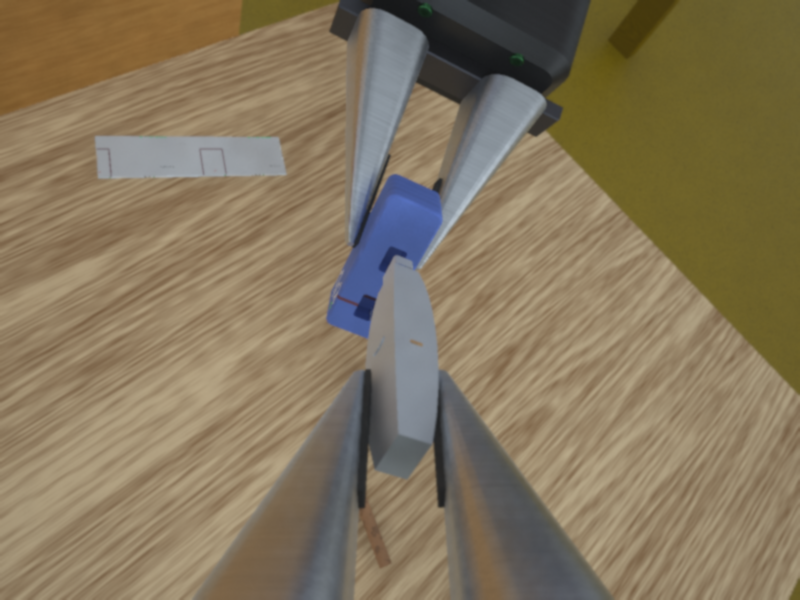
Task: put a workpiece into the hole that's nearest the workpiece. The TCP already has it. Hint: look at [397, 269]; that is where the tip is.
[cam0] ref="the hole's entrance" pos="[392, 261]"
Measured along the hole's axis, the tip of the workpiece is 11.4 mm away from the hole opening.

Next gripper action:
Shift the workpiece 2 mm left and 4 mm to the far side. Then guide it straight in.
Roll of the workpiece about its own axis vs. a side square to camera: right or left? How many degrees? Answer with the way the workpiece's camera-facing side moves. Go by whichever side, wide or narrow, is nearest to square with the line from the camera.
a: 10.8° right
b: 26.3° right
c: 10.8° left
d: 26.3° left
b
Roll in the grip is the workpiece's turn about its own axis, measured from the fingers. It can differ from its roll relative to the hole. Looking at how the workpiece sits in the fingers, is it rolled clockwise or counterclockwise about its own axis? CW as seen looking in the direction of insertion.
Clockwise
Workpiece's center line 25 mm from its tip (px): [399, 322]
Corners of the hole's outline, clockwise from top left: [390, 245], [408, 253], [394, 276], [377, 269]
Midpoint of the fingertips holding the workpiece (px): [400, 377]
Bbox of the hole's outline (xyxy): [377, 245, 408, 276]
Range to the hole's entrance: 18.1 cm
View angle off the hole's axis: 30.1°
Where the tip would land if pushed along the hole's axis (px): [397, 250]
